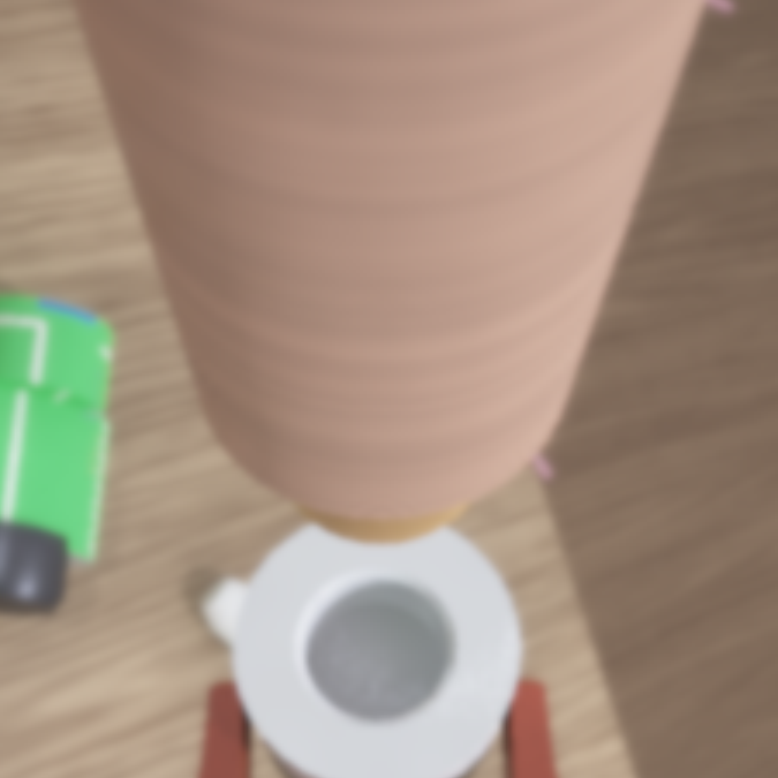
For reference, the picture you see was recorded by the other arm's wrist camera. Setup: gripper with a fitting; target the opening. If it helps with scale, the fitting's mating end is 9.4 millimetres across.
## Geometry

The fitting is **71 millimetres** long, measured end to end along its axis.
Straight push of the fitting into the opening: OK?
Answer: Yes. It's lined up and straight, so slide it straight in.
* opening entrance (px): [376, 646]
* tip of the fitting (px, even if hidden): [380, 443]
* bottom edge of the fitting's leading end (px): [381, 543]
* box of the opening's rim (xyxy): [303, 576, 449, 718]
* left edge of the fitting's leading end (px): [276, 444]
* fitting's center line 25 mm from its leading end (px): [385, 86]
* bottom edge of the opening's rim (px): [376, 718]
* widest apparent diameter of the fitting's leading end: 209 px
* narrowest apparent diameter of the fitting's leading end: 195 px
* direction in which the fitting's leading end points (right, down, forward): [0.03, 0.24, 0.97]
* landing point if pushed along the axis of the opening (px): [379, 647]
